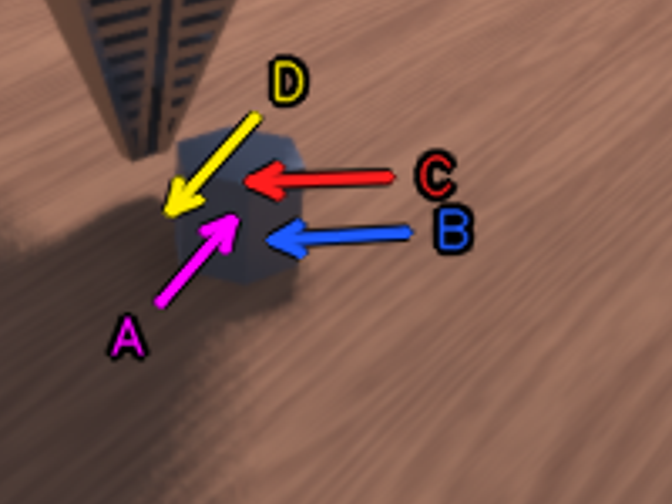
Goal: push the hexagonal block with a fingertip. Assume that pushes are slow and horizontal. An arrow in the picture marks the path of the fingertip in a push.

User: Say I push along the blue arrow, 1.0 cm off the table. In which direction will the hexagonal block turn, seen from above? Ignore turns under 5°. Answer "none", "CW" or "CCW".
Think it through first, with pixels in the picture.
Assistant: The push goes from (406, 232) to (273, 240).
In the picture, it goes mostly left.
The center of mass is at (236, 203). Projected to the push's height, it's at (236, 218).
The push's line passes below the center of mass.
Pushing left, below the center of mass, turns it clockwise.
Answer: CW
